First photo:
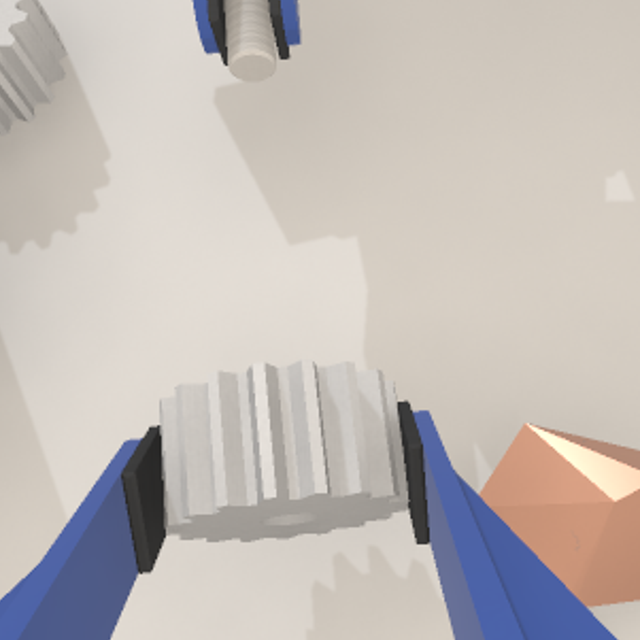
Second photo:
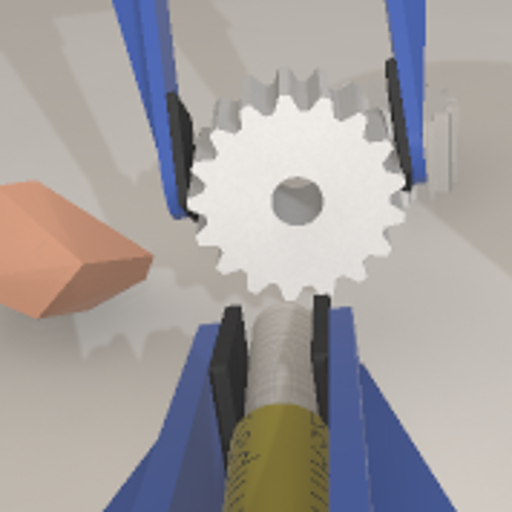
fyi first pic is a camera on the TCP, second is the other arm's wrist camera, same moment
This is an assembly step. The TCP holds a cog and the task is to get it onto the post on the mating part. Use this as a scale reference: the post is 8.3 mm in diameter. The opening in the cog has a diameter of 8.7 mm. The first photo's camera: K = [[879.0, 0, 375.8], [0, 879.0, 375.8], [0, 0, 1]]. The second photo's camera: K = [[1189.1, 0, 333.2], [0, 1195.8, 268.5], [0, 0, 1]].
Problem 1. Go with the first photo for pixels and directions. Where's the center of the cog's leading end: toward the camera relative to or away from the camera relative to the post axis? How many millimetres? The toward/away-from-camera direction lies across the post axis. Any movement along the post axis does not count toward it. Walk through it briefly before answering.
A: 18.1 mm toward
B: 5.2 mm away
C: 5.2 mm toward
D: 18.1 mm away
The first photo: leading end at [278, 400], post at [252, 68]
The second photo: leading end at [297, 201], post at [286, 331]
Let g be the gap along the axis, d the offset away from the first photo's camera, and s the offset to the right in the first photo
s ≈ 0.4 mm
In the first photo it looks 48.9 mm out along the axis: 0.79 g + 0.61 d = 48.9
In the second photo it looks 21.5 mm out along the axis: 0.45 g - 0.86 d - 0.25 s = 21.5
Solving: g = 57.9 mm, d = 5.2 mm
So: B
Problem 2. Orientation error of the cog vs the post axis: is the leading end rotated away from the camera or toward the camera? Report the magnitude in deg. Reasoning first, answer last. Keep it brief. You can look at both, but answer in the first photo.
Leading end at [278, 400]
10 mm back along its center line: [284, 463]
If it were straight, that would be at [283, 463]
The difference has a component of 0.0 px toward the camera
At about 1.5 px/mm, that's 0.0 / 1.5 = 0.0 mm
Its rear end leans asin(0.0 / 10) = 0° that way
So: 0 degrees
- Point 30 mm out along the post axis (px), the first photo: [263, 225]
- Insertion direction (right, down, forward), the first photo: [-0.10, -0.94, 0.31]
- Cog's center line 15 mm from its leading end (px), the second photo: [296, 171]
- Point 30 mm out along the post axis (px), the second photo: [289, 236]
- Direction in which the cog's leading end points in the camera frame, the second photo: [0.04, 0.40, -0.91]
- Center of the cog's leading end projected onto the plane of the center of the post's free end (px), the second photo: [294, 370]
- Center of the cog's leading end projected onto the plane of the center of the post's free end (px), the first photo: [256, 88]
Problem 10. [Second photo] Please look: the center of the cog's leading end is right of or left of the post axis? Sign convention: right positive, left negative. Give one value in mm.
1.1
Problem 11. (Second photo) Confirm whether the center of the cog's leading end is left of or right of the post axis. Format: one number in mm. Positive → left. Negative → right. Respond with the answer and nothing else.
-1.1
